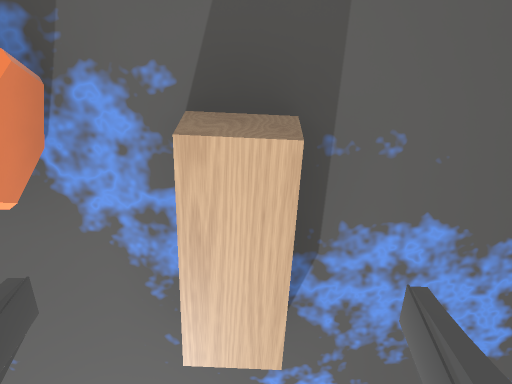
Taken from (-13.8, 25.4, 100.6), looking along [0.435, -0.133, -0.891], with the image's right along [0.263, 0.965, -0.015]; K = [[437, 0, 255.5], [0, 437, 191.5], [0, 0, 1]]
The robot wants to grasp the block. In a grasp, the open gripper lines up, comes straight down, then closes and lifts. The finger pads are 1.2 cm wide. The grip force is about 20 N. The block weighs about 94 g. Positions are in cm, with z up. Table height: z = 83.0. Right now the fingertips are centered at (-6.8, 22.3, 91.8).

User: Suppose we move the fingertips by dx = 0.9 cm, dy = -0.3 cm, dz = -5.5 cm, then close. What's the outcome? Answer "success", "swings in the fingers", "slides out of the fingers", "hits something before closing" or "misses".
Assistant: misses
